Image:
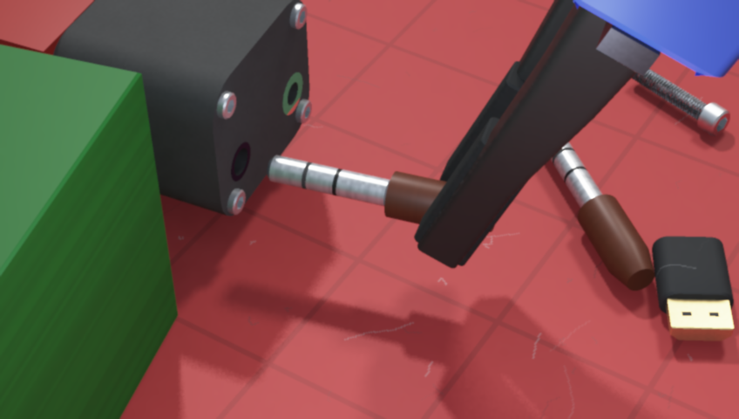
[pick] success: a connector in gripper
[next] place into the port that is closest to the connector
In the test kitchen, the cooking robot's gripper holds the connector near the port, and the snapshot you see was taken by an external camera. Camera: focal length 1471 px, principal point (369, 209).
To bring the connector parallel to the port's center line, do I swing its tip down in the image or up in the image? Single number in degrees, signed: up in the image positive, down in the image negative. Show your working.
Tip at (270, 167)
30 mm back along its center line: (391, 194)
If it were straight, that would be at (387, 202)
The difference has a component of 9.6 px up in the image
At about 4.36 px/mm, that's 9.6 / 4.36 = 2.2 mm
Its back end leans asin(2.2 / 30) = 4° that way, so its tip points down in the image
Final answer: 4
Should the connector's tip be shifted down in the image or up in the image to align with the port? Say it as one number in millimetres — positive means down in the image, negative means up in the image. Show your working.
Tip at (270, 167), port at (240, 161)
Gap along the axis ≈ 8.0 mm
Pushed straight in, it lands at (240, 158)
Its miss has a component of 3.0 px up in the image
Scale that way ≈ 4.23 px/mm
Offset = 3.0 / 4.23 = 0.7 mm
Final answer: 0.7
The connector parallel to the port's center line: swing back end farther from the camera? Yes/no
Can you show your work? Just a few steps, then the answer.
If it were straight, the connector would be seen about 68° from end-on
It's seen about 72° from end-on
Its back end leans 72 - 68 = 4° farther from the camera, so its tip points closer to the camera
Final answer: no
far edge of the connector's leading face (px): (273, 168)
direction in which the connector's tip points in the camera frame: [-0.95, -0.21, 0.24]
